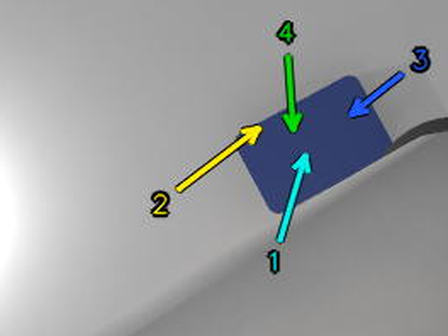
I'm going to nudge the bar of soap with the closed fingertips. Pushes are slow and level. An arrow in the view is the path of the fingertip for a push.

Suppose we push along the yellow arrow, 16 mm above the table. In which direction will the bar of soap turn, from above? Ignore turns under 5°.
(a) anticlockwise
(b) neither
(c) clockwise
c
